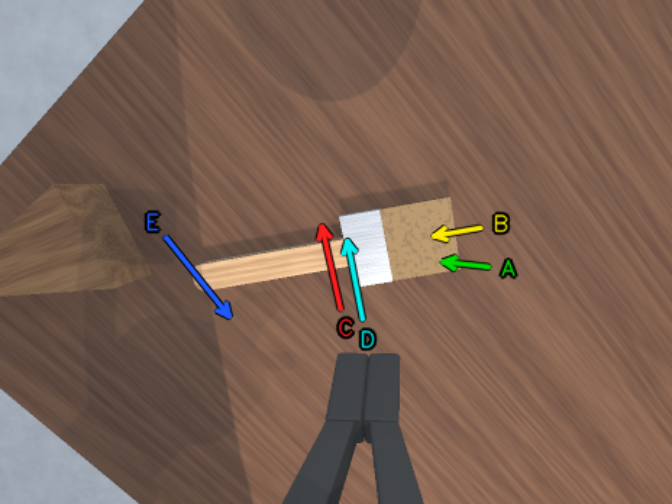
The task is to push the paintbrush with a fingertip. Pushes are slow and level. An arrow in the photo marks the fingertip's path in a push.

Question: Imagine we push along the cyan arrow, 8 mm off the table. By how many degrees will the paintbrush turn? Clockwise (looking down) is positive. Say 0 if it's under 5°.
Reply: 0
